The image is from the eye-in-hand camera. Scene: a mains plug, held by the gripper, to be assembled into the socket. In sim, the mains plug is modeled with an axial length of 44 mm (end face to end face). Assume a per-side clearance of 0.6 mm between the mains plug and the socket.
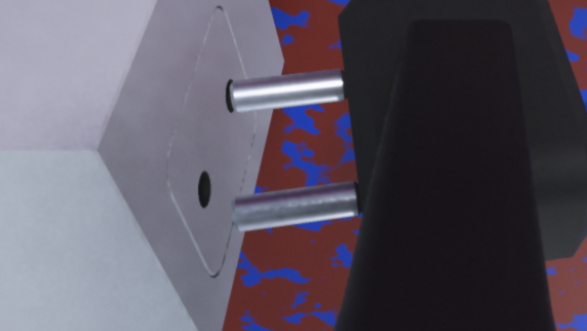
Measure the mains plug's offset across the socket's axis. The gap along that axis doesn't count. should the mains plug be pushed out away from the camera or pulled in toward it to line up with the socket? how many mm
pushed out away from the camera, 22.1 mm
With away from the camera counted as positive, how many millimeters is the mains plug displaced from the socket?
-22.1 mm
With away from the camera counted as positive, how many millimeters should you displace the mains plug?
22.1 mm
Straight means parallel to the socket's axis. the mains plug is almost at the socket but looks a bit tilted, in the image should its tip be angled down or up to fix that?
its tip should be angled up.
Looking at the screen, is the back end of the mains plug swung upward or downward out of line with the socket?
upward
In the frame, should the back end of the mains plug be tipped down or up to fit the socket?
down
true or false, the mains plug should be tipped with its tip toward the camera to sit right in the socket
false
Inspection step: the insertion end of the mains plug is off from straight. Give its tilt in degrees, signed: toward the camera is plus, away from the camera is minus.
9.1°
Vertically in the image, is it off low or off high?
Low
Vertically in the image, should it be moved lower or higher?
Higher
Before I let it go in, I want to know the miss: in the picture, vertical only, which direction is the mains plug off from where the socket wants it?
Down
